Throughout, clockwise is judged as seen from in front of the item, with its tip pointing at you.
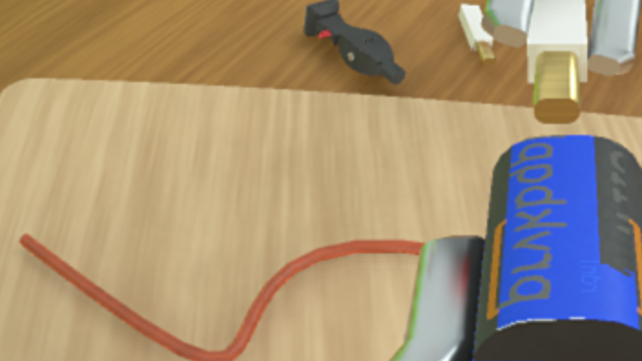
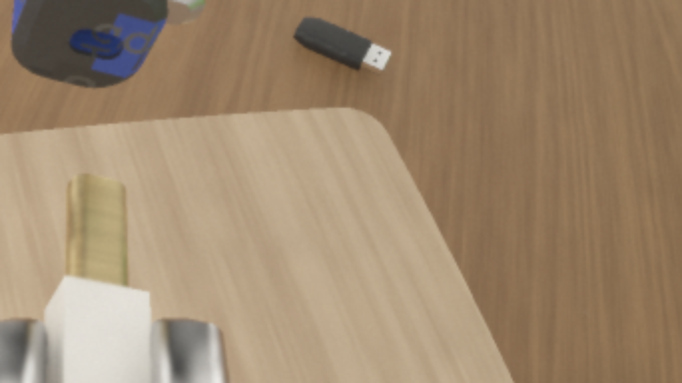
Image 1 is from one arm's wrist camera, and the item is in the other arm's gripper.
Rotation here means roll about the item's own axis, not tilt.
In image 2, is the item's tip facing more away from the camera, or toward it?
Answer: away
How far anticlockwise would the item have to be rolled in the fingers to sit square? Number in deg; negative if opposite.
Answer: -20.0
